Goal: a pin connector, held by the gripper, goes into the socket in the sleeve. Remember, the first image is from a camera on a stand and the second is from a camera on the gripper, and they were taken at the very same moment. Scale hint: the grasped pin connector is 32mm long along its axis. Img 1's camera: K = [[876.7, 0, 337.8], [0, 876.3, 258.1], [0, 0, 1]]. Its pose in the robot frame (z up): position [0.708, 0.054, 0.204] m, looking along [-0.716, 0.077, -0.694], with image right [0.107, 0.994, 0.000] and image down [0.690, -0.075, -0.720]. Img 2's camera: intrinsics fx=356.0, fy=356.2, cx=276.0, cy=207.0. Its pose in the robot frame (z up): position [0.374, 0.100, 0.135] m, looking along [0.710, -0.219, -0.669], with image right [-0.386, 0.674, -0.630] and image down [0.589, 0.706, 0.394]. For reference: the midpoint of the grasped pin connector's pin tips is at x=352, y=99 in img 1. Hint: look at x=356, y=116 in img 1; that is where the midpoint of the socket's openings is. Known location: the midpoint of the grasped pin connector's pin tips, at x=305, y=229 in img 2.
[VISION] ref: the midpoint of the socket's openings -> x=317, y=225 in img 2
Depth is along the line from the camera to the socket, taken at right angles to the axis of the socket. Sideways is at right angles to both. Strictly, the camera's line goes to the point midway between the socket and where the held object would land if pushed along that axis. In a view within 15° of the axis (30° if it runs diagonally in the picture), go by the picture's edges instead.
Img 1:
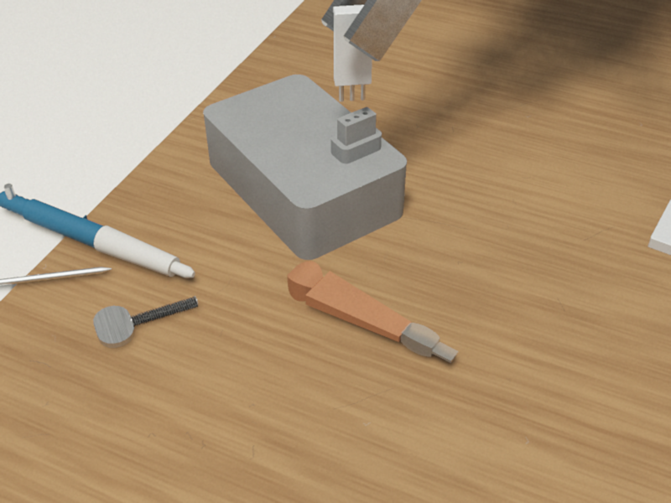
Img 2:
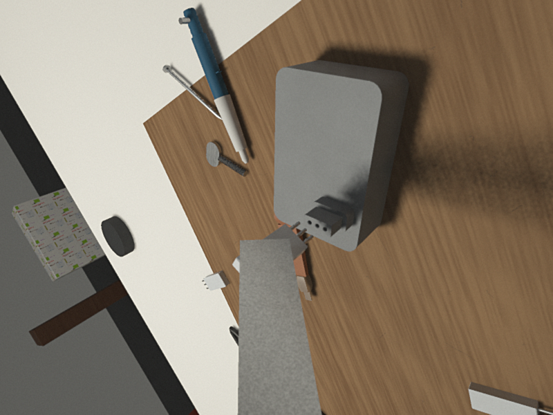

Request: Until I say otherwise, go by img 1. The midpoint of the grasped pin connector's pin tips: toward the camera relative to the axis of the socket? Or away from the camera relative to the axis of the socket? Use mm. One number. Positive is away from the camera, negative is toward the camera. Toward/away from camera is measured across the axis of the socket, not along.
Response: 0.2

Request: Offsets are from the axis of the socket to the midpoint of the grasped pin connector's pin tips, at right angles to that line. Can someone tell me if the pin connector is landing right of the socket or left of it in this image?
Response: It's landing left of it.

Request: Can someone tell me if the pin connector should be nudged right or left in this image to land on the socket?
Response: It should be nudged right.

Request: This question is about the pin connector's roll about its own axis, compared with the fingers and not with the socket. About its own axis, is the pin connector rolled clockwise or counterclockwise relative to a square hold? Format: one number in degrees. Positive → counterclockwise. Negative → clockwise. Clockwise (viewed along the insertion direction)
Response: -28

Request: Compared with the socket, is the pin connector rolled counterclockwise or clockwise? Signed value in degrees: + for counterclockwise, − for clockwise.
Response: -28
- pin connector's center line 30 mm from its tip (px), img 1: x=353, y=15
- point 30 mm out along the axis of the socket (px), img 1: x=358, y=34
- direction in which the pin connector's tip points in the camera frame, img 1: [0.00, 0.72, 0.69]
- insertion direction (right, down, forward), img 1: [0.00, 0.72, 0.69]
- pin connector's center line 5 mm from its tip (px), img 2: x=297, y=235
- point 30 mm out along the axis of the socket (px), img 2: x=266, y=265
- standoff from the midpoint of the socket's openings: 6.3 mm
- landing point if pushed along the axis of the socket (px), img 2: x=314, y=222
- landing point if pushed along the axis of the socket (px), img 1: x=352, y=115

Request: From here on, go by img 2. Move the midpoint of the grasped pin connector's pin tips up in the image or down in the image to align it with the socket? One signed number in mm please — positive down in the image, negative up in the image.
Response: 1.5

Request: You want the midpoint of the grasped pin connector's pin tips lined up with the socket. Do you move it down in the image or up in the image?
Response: down
